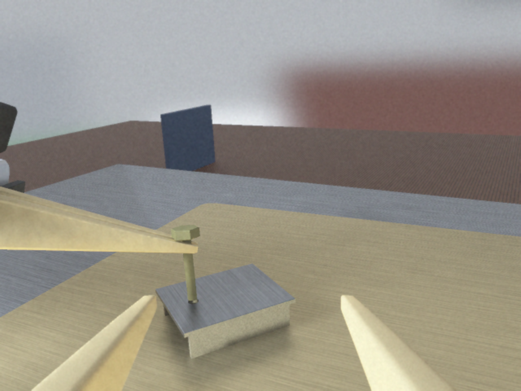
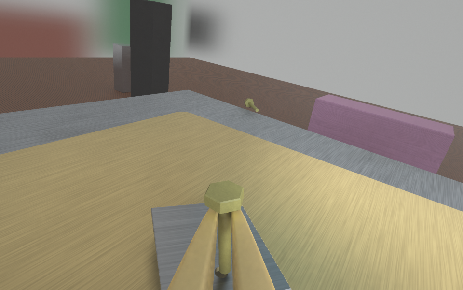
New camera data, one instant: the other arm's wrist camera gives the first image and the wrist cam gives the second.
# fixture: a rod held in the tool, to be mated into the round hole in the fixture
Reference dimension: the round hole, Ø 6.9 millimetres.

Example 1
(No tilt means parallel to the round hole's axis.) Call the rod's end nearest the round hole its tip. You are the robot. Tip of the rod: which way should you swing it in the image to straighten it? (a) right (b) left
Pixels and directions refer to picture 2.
b
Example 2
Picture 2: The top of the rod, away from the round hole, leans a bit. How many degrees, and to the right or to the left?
7.3° to the left
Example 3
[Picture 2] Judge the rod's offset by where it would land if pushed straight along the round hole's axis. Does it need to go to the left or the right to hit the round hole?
left
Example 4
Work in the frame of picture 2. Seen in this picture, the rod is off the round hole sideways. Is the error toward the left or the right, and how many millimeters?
Toward the right, 1.4 mm
